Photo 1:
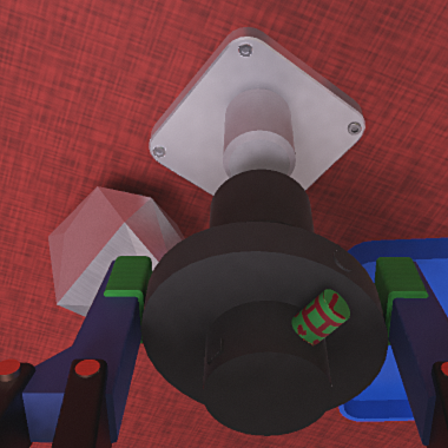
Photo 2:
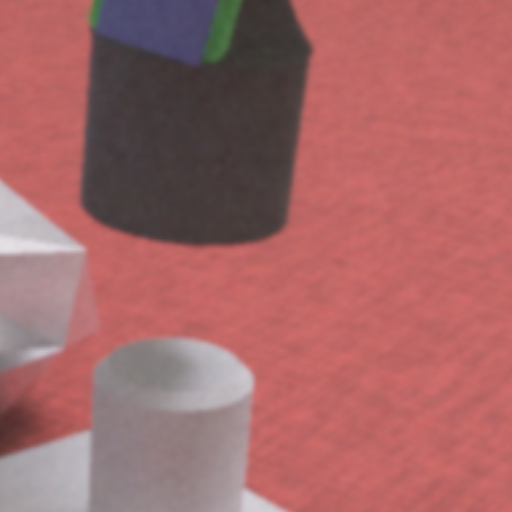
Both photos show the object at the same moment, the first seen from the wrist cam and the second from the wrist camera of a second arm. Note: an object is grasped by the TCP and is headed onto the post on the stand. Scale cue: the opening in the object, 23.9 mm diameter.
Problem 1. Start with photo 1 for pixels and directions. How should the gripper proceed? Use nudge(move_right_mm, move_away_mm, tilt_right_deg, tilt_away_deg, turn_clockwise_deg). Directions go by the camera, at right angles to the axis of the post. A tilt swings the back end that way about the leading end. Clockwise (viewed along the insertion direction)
nudge(0.1, 0.0, 0, 2, 0)
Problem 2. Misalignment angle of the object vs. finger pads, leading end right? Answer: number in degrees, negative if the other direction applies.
0
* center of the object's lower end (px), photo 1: x=260, y=210
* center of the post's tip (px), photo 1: x=259, y=164
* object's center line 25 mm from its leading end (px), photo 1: x=262, y=267
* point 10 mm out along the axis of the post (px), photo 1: x=259, y=183
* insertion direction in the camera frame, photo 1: [0.02, -0.59, 0.81]
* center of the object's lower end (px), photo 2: x=183, y=210
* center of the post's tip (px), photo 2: x=174, y=363
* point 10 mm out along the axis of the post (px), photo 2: x=178, y=299
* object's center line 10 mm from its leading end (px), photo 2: x=190, y=140
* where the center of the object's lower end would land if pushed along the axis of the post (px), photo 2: x=173, y=363
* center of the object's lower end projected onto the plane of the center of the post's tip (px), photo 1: x=259, y=165
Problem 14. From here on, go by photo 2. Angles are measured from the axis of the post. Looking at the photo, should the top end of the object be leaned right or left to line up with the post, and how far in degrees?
Left, 2°
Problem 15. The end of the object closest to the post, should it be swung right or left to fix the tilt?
It should be swung right.
